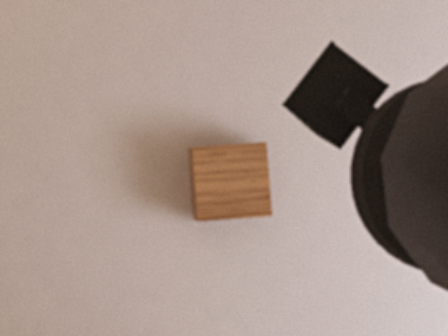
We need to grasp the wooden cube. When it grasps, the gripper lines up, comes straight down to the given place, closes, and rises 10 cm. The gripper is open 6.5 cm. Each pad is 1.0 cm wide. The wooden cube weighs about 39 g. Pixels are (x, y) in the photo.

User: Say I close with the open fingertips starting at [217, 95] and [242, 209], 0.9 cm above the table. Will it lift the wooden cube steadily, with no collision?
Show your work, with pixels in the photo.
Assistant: Way in: a finger hits the wooden cube at [238, 212].
Answer: No
